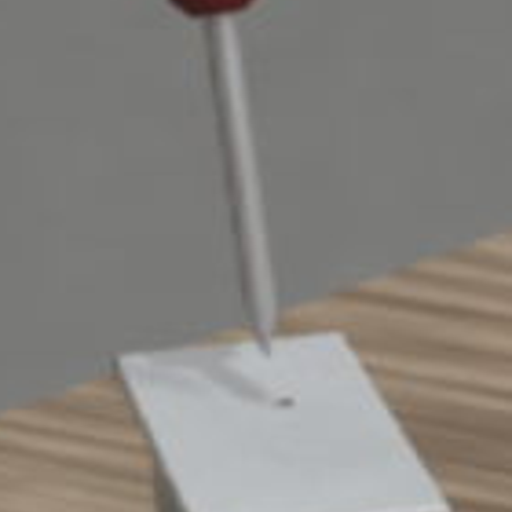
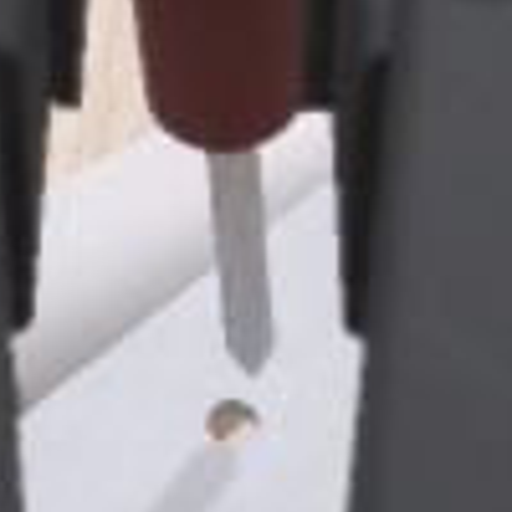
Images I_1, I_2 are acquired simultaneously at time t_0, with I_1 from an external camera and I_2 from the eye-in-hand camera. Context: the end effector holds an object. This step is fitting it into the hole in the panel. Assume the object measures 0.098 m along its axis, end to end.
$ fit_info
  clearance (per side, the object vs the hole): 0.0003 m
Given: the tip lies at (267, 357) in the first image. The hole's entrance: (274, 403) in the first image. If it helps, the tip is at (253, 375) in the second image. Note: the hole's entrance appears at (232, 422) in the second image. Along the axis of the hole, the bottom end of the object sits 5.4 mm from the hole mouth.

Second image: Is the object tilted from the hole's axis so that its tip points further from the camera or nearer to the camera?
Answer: further
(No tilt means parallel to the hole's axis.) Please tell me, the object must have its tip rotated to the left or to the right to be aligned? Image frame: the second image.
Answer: To the left.
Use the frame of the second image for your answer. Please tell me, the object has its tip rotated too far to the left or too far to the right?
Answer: Too far to the right.
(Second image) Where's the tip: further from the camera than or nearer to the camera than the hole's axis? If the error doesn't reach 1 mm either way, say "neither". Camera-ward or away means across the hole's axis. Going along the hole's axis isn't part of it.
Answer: neither
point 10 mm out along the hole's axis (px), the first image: (268, 311)
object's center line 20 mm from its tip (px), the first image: (240, 168)
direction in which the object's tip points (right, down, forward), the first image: [0.14, 0.99, -0.04]
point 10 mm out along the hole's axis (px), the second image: (238, 338)
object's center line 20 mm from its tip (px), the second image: (240, 235)
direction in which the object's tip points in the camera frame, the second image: [0.06, 0.69, 0.72]
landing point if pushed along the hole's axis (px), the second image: (249, 419)
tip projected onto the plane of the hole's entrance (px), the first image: (270, 407)
